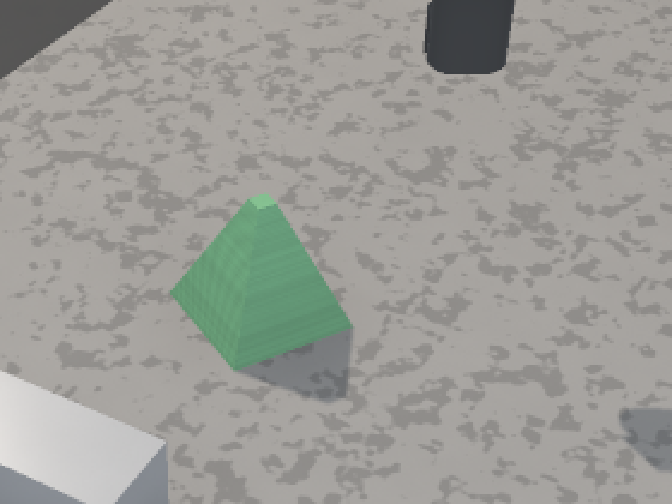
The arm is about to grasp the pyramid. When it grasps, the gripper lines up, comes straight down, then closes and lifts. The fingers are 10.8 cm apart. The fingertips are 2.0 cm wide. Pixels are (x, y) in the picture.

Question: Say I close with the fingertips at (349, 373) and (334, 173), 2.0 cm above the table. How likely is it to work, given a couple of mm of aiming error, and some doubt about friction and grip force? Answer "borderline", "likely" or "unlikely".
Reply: unlikely
